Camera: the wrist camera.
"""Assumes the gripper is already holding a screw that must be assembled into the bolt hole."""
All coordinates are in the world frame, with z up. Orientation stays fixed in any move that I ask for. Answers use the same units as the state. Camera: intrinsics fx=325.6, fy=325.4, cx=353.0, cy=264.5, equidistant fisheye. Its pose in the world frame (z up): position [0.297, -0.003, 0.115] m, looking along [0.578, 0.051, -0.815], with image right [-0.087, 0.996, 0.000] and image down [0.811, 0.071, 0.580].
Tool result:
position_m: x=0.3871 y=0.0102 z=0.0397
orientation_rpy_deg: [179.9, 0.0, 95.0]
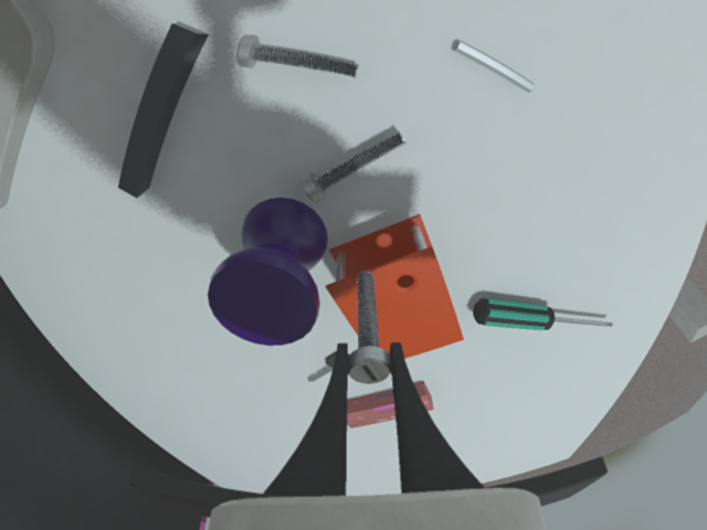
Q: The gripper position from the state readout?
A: x=0.3871 y=0.0102 z=0.0397

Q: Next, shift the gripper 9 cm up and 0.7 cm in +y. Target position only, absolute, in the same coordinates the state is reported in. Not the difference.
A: x=0.3871 y=0.0172 z=0.1297
